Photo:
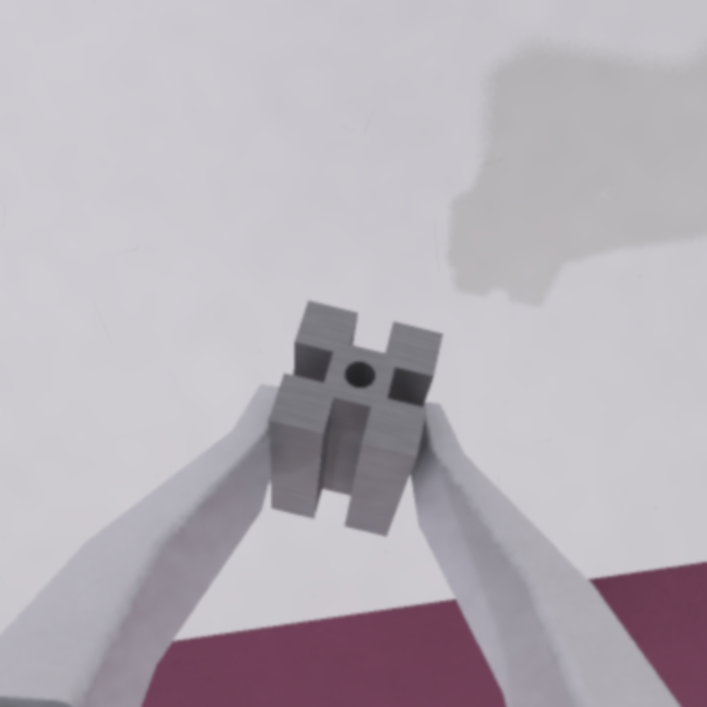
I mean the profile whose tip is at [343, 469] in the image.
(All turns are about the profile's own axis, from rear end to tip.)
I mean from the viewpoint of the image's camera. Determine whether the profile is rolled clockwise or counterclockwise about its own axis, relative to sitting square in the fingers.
Clockwise
